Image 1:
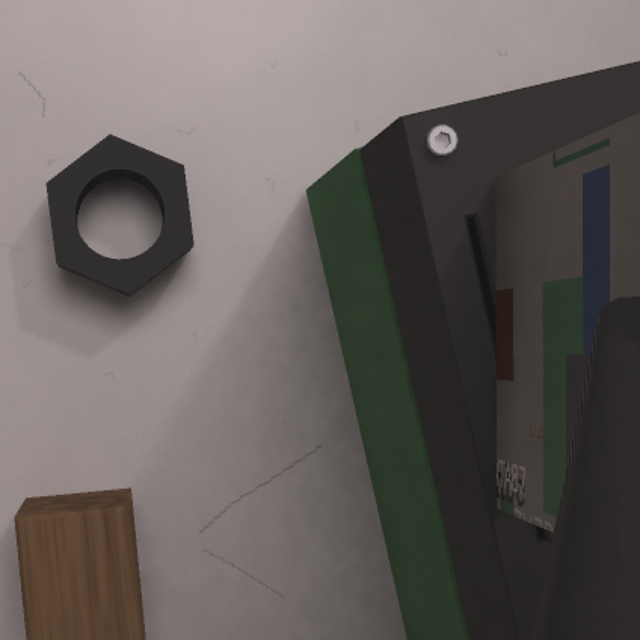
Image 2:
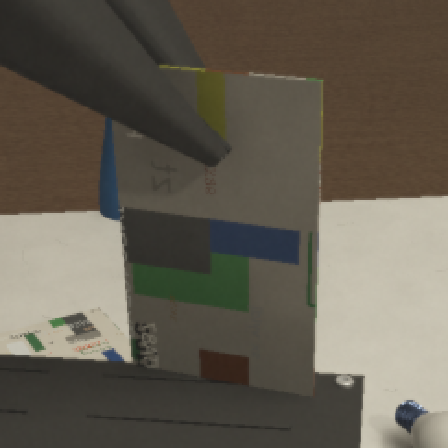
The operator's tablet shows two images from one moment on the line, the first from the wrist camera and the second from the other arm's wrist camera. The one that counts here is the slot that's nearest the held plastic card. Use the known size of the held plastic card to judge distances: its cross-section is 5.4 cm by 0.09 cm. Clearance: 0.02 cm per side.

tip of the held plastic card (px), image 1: (498, 343)
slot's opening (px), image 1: (507, 379)
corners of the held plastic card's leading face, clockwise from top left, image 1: (495, 185), (500, 185), (502, 500), (496, 500)
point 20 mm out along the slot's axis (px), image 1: (548, 383)
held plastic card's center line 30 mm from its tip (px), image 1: (562, 342)
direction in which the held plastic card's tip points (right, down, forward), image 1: [0.01, -0.02, 1.00]
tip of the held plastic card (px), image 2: (220, 380)
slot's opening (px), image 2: (198, 379)
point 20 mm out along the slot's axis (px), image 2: (196, 316)
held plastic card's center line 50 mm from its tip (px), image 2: (215, 212)
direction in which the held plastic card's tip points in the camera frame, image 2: [0.02, 0.85, 0.52]
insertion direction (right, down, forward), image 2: [0.02, 0.85, 0.52]
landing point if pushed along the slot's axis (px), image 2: (220, 380)
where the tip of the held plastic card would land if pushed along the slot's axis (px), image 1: (498, 343)

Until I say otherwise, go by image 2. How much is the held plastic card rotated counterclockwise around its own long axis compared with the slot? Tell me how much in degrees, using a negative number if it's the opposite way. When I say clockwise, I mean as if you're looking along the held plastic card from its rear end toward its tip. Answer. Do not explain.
-12

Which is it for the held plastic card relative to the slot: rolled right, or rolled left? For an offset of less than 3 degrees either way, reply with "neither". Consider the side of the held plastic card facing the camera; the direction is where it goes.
left

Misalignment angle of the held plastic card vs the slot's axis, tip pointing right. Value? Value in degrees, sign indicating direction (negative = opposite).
0

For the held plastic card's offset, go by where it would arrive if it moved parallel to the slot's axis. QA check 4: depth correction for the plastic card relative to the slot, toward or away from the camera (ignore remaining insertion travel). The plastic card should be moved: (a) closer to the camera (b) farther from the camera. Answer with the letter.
b

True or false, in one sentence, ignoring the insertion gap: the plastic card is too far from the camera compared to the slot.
False, it is not too far from the camera.

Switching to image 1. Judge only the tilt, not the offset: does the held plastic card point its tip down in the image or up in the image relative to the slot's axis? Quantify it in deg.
0 degrees
